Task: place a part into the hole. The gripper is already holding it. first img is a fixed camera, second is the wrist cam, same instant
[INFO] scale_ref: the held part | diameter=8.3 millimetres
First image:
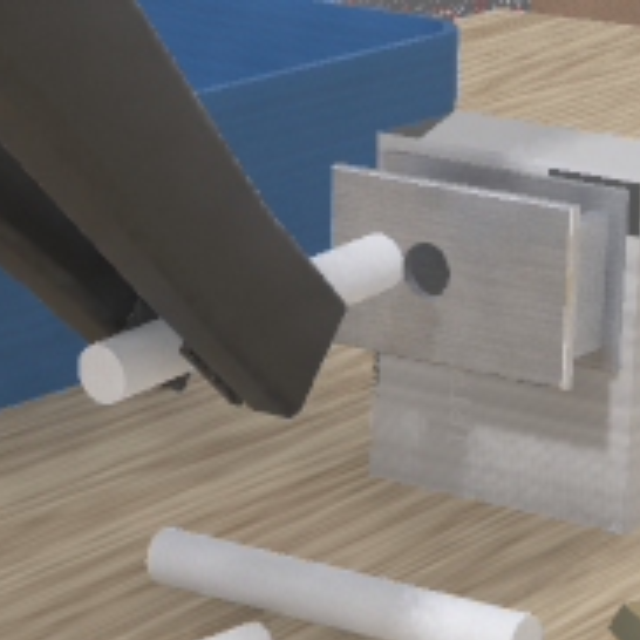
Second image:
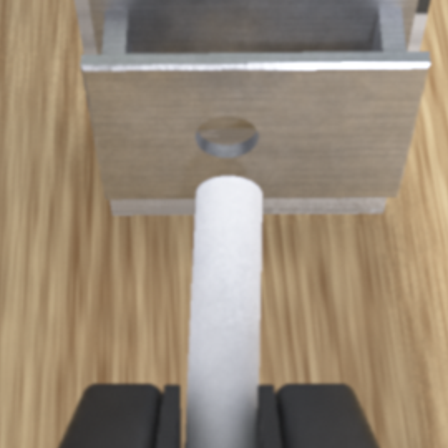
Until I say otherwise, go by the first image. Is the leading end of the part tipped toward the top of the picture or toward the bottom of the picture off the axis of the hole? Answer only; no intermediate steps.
up
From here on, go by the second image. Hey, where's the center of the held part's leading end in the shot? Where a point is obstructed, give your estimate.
(229, 195)
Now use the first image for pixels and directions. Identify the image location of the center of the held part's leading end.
(380, 261)
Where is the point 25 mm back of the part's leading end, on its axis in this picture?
(274, 304)
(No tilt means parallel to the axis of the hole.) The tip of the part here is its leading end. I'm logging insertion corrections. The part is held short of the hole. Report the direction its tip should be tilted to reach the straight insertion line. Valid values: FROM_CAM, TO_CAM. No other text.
FROM_CAM
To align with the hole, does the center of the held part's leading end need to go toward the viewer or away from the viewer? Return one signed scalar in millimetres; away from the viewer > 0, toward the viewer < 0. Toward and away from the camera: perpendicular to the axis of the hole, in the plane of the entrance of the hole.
1.7
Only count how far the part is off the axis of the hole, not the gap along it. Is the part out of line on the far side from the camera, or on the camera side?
On the camera side, 1.7 mm.
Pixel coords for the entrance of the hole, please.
(426, 270)
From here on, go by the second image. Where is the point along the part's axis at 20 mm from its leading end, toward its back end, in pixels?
(224, 338)
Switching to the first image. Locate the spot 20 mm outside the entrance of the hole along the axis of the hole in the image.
(348, 296)
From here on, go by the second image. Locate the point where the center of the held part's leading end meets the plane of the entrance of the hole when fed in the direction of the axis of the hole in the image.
(228, 118)
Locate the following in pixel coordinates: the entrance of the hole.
(227, 137)
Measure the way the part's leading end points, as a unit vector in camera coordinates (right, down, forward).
[0.03, -0.92, 0.40]
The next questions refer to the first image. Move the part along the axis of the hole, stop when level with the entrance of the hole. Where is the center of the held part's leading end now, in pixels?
(428, 246)
